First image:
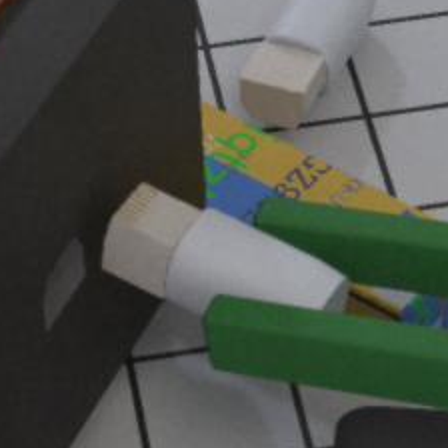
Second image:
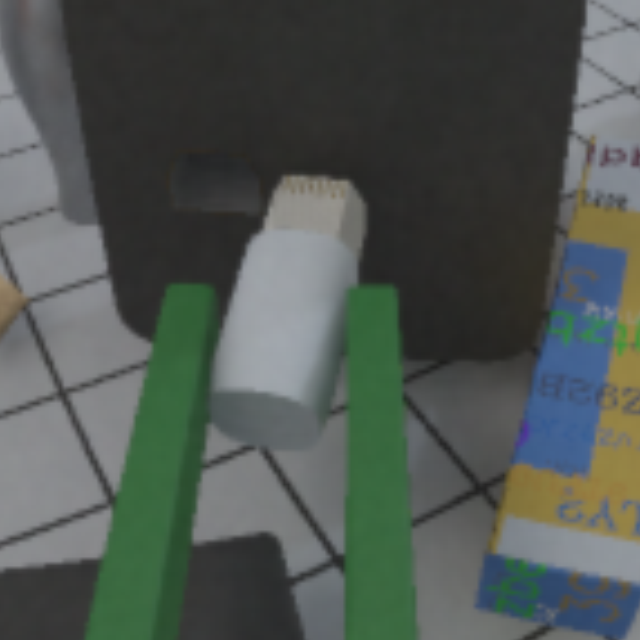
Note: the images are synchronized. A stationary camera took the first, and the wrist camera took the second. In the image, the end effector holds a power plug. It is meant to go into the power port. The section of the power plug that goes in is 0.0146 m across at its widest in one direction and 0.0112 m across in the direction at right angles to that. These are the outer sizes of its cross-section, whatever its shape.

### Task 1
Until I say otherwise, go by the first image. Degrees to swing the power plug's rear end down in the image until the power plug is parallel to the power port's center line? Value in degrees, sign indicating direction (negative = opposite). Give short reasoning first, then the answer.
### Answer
Tip at (124, 220)
30 mm back along its center line: (271, 293)
If it were straight, that would be at (280, 265)
The difference has a component of 29.1 px down in the image
At about 5.79 px/mm, that's 29.1 / 5.79 = 5.0 mm
Its rear end leans asin(5.0 / 30) = 10° that way, so its tip points up in the image
Answer: -10
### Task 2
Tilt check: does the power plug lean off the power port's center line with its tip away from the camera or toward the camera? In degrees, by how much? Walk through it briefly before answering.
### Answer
If it were straight, the power plug would be seen about 69° from end-on
It's seen about 72° from end-on
Its rear end leans 72 - 69 = 3° away from the camera, so its tip points toward the camera
Answer: Toward, 3°
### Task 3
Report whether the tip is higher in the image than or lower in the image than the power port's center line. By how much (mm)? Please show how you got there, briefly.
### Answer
Tip at (124, 220), power port at (63, 280)
Gap along the axis ≈ 3.2 mm
Pushed straight in, it lands at (108, 216)
Its miss has a component of 73.8 px up in the image
Scale that way ≈ 5.74 px/mm
Offset = 73.8 / 5.74 = 12.9 mm
Answer: Higher, 12.9 mm
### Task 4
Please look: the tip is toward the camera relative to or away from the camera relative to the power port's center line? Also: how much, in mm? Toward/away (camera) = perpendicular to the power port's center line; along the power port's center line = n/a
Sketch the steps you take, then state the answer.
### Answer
The first image: tip at (124, 220), power port at (63, 280)
The second image: tip at (319, 201), power port at (214, 183)
Let g be the gap along the axis, d the offset away from the first image's camera, and s the offset downward in the first image
s ≈ -12.8 mm
In the first image it looks 7.3 mm out along the axis: 0.93 g + 0.37 d + 0.01 s = 7.3
In the second image it looks 16.9 mm across the axis (right is positive): 0.86 d - 0.51 s = 16.9
Solving: g = 3.2 mm, d = 12.1 mm
Answer: Away, 12.1 mm
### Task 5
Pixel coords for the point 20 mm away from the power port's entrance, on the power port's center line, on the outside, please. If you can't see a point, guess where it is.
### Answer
(168, 311)
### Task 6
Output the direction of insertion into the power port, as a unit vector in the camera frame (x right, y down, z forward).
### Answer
[-0.92, -0.24, 0.32]
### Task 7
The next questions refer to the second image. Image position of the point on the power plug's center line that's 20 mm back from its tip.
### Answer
(294, 300)
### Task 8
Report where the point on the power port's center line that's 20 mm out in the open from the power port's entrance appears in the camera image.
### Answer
(190, 264)
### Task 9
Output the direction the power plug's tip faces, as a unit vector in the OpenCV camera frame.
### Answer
[0.16, -0.65, 0.74]
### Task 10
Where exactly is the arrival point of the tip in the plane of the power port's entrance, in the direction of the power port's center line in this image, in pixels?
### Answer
(321, 189)
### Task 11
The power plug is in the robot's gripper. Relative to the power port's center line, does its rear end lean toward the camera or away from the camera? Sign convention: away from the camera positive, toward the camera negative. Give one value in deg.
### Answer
9
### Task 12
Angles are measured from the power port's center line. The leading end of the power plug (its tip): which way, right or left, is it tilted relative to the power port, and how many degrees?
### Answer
Right, 3°
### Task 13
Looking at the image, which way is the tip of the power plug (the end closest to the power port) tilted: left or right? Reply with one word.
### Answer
right
